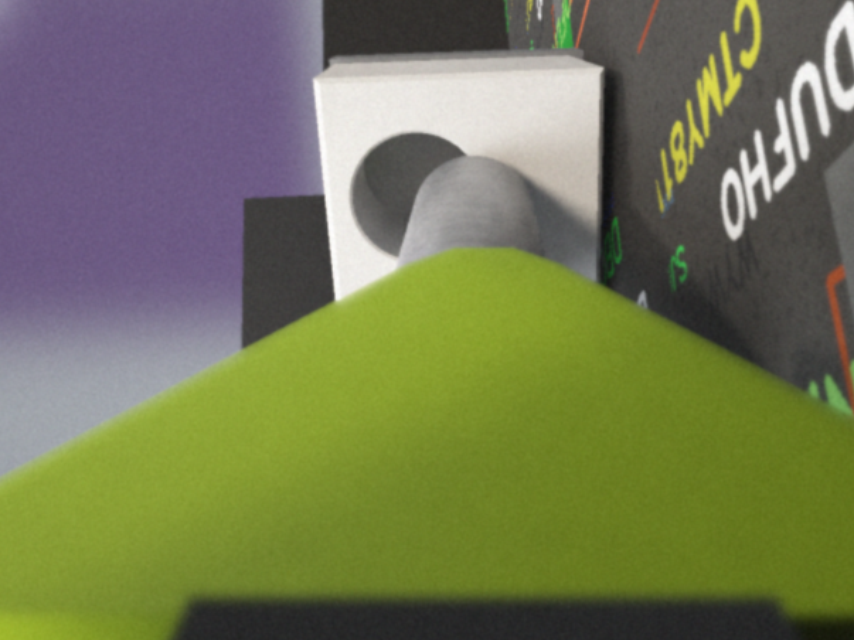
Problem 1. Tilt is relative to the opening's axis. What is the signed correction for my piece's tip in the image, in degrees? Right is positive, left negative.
-4°
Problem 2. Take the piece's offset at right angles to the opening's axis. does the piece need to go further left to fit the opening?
yes
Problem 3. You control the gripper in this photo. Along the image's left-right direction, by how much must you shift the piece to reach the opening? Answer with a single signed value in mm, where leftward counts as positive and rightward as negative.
+15.1 mm
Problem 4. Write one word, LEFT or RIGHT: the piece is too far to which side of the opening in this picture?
RIGHT
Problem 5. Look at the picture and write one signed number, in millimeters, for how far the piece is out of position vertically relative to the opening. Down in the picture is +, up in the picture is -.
+4.5 mm
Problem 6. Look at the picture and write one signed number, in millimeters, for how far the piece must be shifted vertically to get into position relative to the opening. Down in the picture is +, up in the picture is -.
-4.5 mm
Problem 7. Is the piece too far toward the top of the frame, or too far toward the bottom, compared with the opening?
Too far toward the bottom
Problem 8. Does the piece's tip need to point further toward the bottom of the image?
Yes
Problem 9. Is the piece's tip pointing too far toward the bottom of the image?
No
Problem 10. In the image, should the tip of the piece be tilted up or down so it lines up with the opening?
down
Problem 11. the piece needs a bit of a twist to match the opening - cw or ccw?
ccw
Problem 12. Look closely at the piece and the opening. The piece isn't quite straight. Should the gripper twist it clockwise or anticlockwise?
anticlockwise
